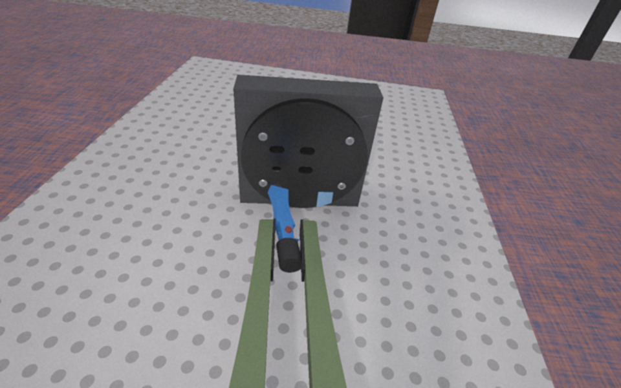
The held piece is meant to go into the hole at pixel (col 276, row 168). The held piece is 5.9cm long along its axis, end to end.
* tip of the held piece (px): [277, 186]
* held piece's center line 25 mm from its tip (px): [282, 215]
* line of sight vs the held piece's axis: 38 degrees
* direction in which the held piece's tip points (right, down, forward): [-0.18, -0.62, 0.77]
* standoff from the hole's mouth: 10.0 mm
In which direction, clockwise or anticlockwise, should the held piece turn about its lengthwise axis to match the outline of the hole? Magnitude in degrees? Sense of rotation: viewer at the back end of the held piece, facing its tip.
Can't tell exactly from this view: probably between 3 degrees clockwise and 33 degrees anticlockwise. A closer look or another angle would help.
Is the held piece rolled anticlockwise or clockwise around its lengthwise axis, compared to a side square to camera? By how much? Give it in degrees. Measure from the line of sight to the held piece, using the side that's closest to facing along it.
Can't tell exactly from this view: probably between 35 degrees clockwise and 1 degree anticlockwise. A closer look or another angle would help.
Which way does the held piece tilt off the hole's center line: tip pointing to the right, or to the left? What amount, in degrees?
7 degrees left
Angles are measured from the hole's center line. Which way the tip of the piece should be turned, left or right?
It should be turned to the right.
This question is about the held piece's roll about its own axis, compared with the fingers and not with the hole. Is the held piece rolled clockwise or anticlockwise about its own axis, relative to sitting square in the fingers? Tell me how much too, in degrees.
Can't tell exactly from this view: somewhere between 33 degrees clockwise and 2 degrees anticlockwise. A closer look or another angle would help.
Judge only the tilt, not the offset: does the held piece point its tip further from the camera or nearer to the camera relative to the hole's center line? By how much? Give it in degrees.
2 degrees further
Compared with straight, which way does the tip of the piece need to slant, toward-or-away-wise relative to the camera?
Toward the camera
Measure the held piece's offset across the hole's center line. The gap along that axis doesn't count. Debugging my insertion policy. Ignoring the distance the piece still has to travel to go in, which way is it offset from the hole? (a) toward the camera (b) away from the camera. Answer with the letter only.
b
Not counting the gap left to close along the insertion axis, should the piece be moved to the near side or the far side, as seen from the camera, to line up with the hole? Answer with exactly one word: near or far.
near
